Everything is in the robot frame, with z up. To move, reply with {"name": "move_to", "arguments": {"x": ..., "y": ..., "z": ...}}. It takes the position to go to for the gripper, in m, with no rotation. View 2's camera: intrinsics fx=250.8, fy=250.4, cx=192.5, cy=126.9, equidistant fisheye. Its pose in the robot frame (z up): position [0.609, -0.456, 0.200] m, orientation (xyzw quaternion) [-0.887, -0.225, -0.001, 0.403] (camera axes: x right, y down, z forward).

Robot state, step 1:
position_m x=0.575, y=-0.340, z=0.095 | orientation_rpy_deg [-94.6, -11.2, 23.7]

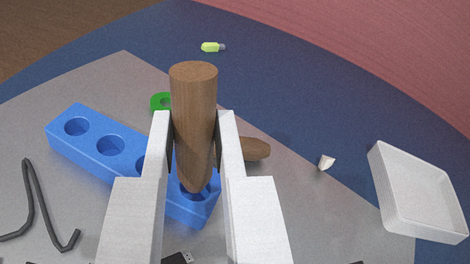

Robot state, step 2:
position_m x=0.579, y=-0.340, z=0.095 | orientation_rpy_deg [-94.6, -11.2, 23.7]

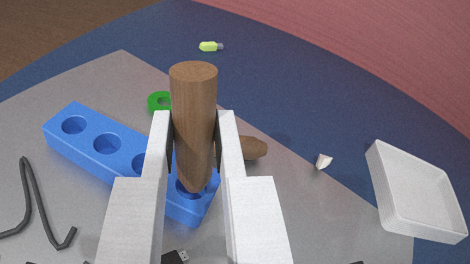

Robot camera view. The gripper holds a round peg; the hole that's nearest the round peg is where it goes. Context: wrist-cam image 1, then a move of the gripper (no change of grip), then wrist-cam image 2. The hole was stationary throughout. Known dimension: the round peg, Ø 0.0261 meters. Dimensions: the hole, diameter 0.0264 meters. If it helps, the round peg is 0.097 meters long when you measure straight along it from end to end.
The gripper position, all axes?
x=0.579, y=-0.340, z=0.095
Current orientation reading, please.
[-94.6, -11.2, 23.7]
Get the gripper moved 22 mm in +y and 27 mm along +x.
{"name": "move_to", "arguments": {"x": 0.606, "y": -0.318, "z": 0.095}}
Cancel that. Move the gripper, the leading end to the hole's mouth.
{"name": "move_to", "arguments": {"x": 0.575, "y": -0.332, "z": 0.081}}
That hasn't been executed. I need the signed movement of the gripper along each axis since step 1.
x=0.004, y=0.000, z=0.000
